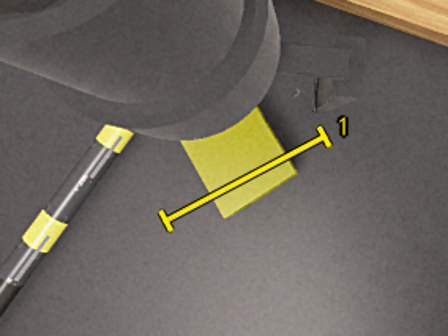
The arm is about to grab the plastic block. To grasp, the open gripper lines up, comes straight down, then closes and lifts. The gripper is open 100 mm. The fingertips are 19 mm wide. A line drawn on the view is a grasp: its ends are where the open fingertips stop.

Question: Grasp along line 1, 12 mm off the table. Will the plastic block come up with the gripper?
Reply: Yes
